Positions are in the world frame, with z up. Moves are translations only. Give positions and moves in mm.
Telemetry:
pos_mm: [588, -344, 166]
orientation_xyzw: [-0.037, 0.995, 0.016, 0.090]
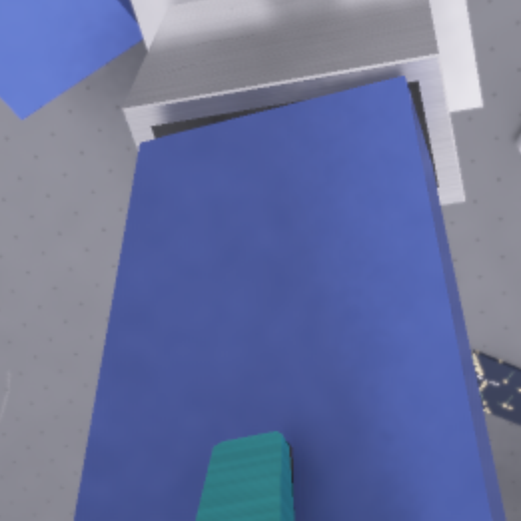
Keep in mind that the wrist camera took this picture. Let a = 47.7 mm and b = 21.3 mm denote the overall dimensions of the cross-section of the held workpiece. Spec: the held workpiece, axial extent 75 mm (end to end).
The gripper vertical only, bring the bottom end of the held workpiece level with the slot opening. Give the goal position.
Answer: [588, -344, 161]

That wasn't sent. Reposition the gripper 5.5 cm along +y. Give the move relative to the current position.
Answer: [0, 55, 0]
